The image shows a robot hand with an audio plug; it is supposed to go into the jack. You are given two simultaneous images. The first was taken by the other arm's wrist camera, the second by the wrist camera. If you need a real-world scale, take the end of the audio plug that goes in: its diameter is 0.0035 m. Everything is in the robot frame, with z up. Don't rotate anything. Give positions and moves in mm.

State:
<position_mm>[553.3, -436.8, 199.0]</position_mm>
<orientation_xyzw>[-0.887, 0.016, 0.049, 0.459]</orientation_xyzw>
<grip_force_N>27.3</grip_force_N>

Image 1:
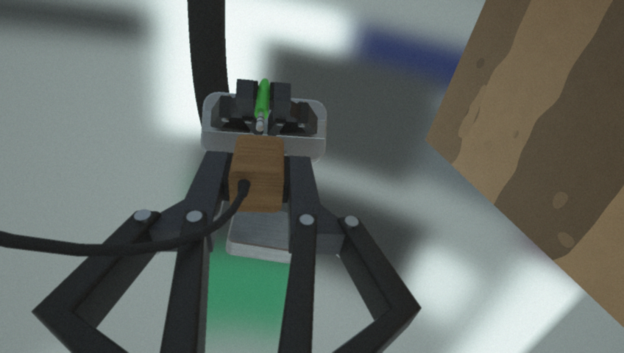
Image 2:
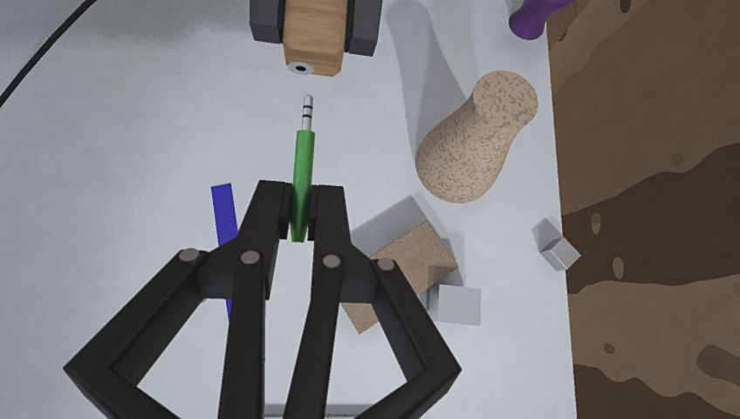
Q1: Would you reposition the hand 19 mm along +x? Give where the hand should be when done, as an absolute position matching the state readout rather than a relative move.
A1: [572.3, -436.8, 199.0]

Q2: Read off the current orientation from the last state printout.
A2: [-0.887, 0.016, 0.049, 0.459]
